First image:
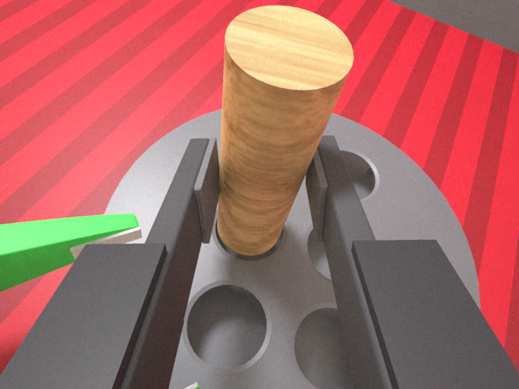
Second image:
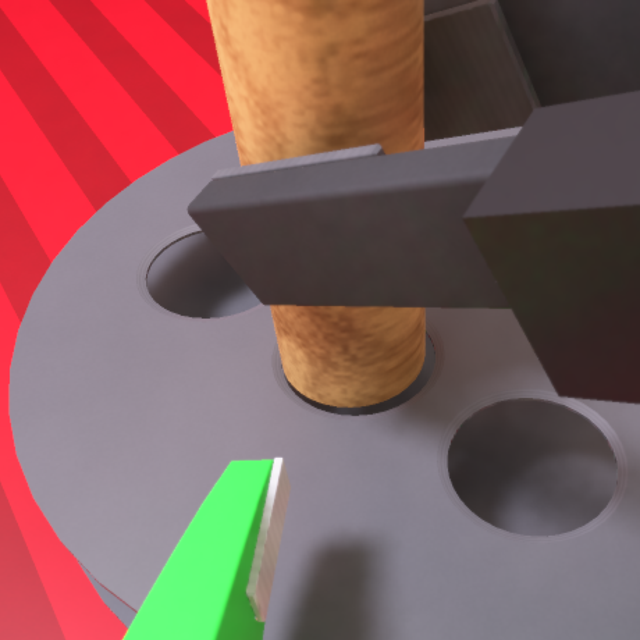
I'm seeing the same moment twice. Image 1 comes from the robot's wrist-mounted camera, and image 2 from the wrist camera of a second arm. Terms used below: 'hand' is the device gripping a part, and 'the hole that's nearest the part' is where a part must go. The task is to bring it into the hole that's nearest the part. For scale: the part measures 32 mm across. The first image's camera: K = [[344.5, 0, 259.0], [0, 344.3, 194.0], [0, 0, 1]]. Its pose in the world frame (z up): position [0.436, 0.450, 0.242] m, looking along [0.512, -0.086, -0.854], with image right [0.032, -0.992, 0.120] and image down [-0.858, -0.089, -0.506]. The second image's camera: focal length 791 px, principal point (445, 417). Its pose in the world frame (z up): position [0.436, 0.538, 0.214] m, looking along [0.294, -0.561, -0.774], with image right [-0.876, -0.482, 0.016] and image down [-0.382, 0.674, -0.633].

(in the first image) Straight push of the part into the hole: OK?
Not yet. Move the part 1.0 mm nearer to the camera. Then push it straight in.
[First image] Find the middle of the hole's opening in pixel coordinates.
(250, 227)
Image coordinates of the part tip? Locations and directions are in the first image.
(249, 225)
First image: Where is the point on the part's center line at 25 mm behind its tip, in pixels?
(254, 200)
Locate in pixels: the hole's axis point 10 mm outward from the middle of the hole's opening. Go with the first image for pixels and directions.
(252, 218)
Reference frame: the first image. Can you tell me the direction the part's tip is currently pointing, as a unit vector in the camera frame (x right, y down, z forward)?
[-0.12, 0.51, 0.85]
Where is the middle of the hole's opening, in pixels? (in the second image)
(358, 354)
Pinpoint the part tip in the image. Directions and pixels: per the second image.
(353, 352)
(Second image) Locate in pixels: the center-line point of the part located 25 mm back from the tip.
(344, 265)
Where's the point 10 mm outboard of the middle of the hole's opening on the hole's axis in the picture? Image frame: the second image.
(355, 321)
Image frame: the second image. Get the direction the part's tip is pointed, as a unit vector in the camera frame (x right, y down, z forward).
[-0.02, 0.64, 0.77]
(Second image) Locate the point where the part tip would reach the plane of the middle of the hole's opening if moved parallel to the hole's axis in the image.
(353, 353)
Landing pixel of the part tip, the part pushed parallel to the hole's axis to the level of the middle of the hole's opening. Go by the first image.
(249, 225)
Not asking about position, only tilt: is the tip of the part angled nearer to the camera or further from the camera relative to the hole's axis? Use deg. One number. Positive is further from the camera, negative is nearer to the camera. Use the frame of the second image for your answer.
0
